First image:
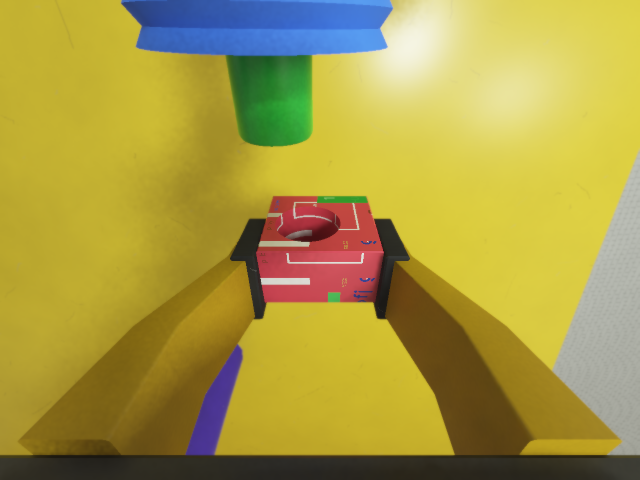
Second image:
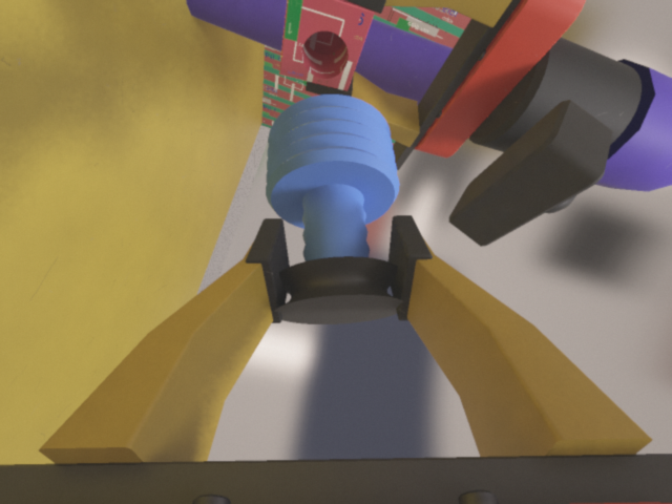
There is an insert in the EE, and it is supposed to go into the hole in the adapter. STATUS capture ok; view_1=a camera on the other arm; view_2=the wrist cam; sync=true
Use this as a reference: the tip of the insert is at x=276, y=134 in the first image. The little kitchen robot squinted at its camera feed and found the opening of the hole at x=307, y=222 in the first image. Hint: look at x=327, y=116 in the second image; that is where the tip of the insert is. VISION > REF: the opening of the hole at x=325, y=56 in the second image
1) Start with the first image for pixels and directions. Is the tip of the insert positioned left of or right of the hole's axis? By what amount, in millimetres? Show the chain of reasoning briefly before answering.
Tip at x=276, y=134, hole at x=307, y=222
Gap along the axis ≈ 29.6 mm
Pushed straight in, it lands at x=284, y=227
Its miss has a component of 23.3 px left
Scale that way ≈ 3.01 px/mm
Offset = 23.3 / 3.01 = 7.7 mm
So: 7.7 mm left
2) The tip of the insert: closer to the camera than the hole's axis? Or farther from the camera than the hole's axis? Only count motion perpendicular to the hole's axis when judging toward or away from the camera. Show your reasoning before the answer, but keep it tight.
The first image: tip at x=276, y=134, hole at x=307, y=222
The second image: tip at x=327, y=116, hole at x=325, y=56
Let g be the gap along the axis, d the offset away from the first image's camera, and s the offset to the right in the first image
s ≈ -7.7 mm
In the first image it looks 23.6 mm out along the axis: 0.84 g + 0.54 d + 0.03 s = 23.6
In the second image it looks 1.1 mm across the axis (right is positive): -0.99 d + 0.14 s = 1.1
Solving: g = 29.8 mm, d = -2.2 mm
So: Closer
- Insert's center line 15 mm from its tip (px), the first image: x=270, y=68
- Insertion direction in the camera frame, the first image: [0.00, 0.81, 0.59]
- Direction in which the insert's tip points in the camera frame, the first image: [-0.01, 0.78, 0.62]
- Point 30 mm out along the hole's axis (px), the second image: x=325, y=101
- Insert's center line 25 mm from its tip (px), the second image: x=330, y=158
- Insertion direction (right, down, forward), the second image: [-0.02, -0.91, 0.40]
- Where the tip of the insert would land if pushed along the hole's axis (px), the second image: x=327, y=73
